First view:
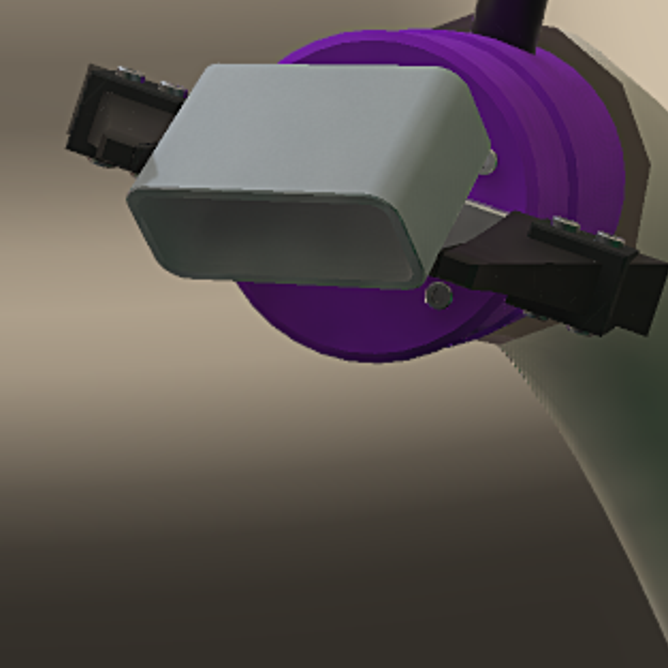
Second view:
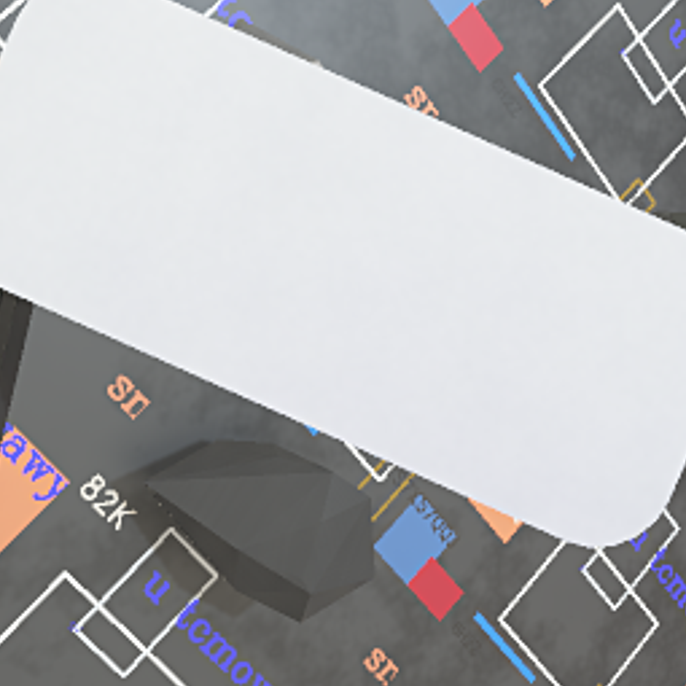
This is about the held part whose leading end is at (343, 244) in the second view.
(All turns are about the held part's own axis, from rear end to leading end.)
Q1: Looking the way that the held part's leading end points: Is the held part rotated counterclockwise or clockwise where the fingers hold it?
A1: Clockwise
